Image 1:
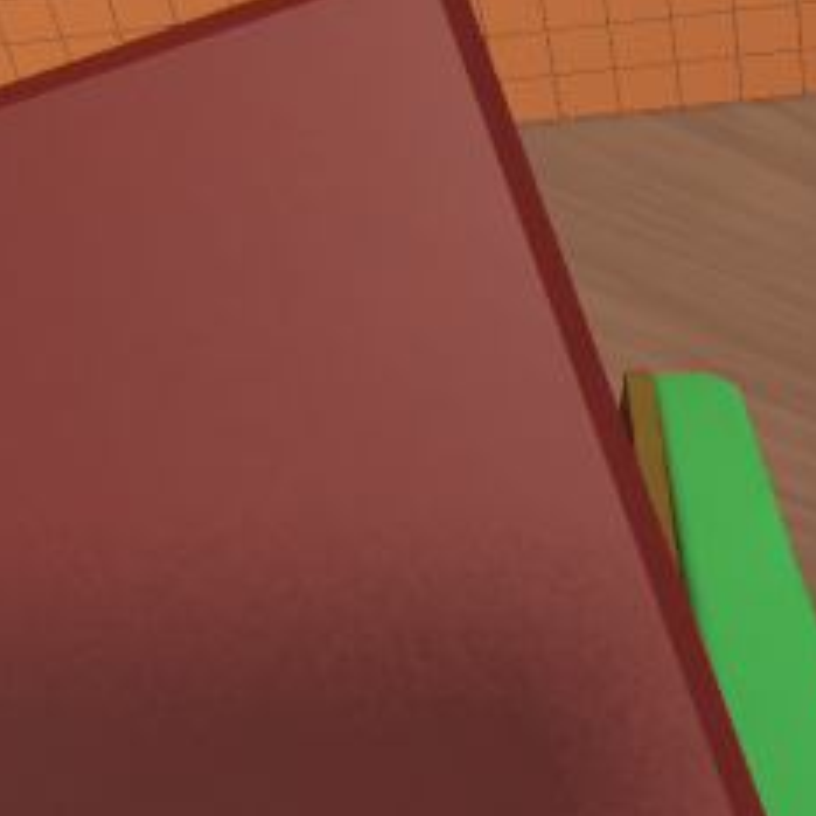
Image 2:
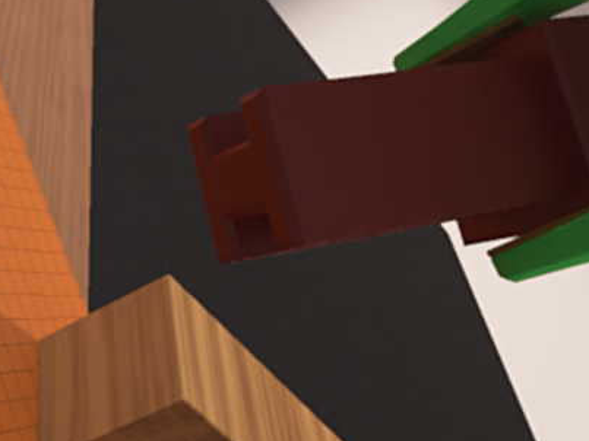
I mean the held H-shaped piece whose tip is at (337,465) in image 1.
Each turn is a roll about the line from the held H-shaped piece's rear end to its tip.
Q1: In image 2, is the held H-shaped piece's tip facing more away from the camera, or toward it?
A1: Toward
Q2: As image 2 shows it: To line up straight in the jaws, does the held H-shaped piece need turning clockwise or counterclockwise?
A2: Counterclockwise
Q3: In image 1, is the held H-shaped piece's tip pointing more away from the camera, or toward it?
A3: Away
